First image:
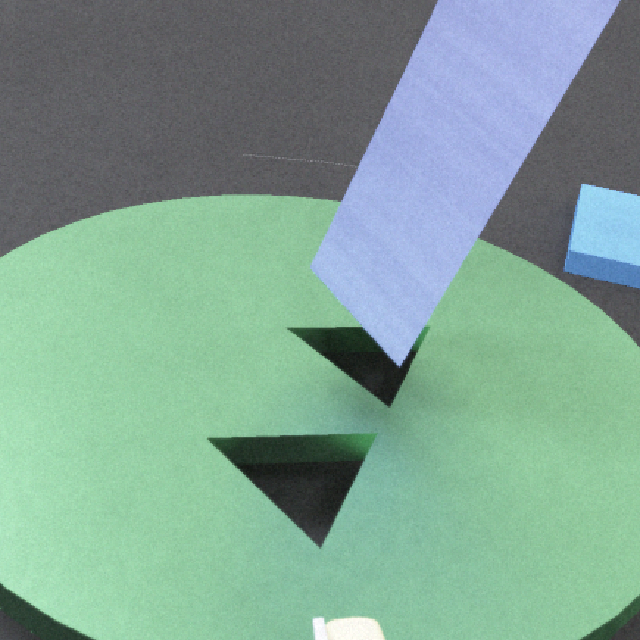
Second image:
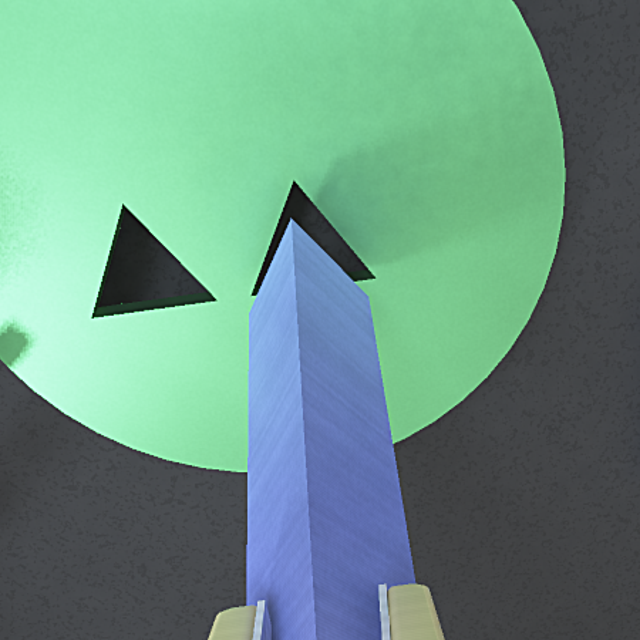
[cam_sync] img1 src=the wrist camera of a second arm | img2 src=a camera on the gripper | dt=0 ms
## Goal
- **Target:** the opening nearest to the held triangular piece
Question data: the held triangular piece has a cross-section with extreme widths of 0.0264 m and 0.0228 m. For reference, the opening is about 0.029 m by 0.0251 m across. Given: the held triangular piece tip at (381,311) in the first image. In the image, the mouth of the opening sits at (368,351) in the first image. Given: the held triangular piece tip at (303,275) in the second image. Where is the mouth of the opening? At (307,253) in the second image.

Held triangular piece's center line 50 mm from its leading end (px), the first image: (517,67)
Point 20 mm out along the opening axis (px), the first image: (384,259)
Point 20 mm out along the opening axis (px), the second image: (305,289)
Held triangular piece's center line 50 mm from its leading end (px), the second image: (316,463)
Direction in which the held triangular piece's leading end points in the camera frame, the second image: [-0.13, -0.70, 0.70]
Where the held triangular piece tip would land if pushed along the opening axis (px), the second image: (304,258)
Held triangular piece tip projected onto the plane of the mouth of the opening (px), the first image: (373,355)
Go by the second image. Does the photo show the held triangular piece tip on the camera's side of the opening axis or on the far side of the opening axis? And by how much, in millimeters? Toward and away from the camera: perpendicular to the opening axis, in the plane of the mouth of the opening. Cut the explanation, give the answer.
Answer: Far side, 1.3 mm
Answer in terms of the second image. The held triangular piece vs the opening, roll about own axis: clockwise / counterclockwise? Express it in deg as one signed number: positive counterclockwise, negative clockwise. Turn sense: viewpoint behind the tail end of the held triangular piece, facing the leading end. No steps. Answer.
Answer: -1
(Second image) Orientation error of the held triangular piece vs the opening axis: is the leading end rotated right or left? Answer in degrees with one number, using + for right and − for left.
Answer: -5
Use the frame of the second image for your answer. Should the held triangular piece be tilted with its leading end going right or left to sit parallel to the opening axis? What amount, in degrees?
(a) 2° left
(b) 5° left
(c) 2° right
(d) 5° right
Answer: d
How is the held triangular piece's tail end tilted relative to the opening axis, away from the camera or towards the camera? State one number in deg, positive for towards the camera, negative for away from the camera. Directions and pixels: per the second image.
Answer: -16
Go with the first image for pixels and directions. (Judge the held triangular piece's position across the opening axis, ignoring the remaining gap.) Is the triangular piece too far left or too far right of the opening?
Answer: right
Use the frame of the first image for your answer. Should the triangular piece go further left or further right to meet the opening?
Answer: left
